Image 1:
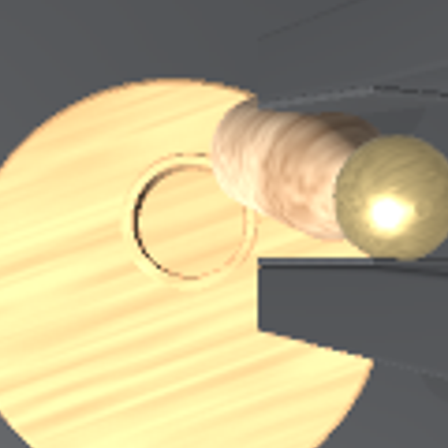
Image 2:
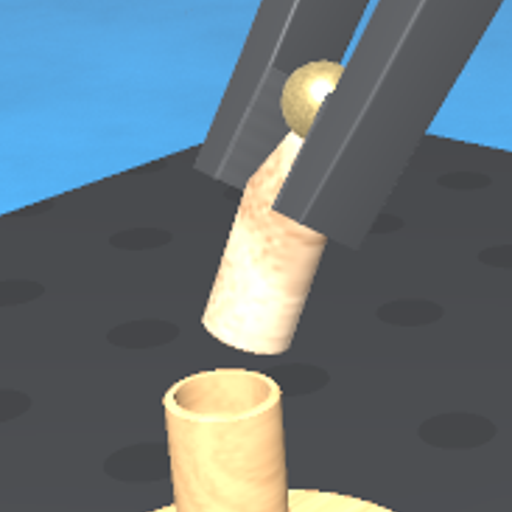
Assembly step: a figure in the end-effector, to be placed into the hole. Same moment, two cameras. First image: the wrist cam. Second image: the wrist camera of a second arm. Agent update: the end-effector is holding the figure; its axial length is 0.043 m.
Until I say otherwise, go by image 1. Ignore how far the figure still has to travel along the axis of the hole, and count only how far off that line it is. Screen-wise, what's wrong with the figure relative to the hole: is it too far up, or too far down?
It's too far up on the screen.
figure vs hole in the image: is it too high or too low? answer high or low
high
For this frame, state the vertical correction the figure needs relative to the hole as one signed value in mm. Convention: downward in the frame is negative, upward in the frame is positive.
-7.9 mm
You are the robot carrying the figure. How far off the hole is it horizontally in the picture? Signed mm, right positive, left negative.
+8.5 mm
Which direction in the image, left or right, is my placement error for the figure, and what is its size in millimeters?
Right, 8.5 mm
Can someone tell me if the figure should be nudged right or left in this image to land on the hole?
It should be nudged left.
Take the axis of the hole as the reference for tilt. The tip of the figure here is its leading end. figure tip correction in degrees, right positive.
18
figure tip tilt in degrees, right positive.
-18
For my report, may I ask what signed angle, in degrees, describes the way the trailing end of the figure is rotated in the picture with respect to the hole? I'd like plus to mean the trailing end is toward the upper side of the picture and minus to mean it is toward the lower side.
-11°
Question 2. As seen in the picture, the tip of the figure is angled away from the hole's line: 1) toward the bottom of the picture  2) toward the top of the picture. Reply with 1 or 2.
2
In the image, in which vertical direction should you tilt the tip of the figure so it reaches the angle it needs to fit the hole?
Down
